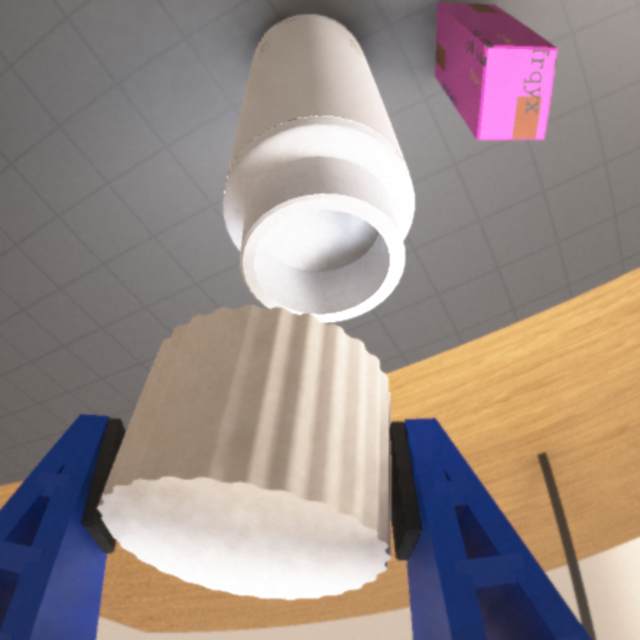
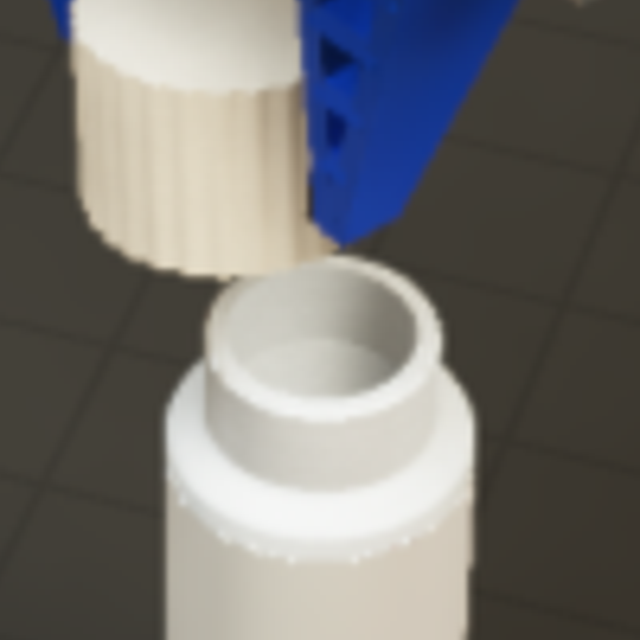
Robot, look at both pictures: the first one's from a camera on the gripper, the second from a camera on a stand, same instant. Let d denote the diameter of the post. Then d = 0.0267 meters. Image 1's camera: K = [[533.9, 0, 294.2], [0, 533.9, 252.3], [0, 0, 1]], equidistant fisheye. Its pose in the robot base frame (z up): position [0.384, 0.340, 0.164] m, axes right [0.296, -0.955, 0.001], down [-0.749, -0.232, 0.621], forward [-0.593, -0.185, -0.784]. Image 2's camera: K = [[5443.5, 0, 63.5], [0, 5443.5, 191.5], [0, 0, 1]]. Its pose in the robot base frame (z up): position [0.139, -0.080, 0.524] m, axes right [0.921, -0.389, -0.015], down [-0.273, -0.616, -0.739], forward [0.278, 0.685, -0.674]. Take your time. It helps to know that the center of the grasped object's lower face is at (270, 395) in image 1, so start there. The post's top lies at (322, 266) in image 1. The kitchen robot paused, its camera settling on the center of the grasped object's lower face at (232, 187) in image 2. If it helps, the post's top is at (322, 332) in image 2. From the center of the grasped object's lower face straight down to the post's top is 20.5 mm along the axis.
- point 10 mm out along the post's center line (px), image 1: (325, 310)
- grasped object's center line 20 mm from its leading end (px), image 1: (246, 520)
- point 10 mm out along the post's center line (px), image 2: (323, 267)
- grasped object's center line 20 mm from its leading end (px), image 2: (228, 37)
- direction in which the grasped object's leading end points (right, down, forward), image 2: [0.04, 0.81, 0.58]
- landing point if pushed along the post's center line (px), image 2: (231, 321)
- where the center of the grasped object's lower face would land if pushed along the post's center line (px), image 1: (273, 296)

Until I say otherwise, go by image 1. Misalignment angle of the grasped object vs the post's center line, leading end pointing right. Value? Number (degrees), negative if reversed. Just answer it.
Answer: 6

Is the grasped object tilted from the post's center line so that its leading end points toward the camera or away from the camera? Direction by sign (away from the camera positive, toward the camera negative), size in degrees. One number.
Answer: 3

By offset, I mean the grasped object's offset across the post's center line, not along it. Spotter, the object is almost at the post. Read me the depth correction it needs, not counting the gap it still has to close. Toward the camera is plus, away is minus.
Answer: +6 mm

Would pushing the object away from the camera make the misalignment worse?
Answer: Yes

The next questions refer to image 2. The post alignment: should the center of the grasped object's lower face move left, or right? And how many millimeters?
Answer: right, 10 mm

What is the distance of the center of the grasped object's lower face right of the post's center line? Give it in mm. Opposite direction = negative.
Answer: -10
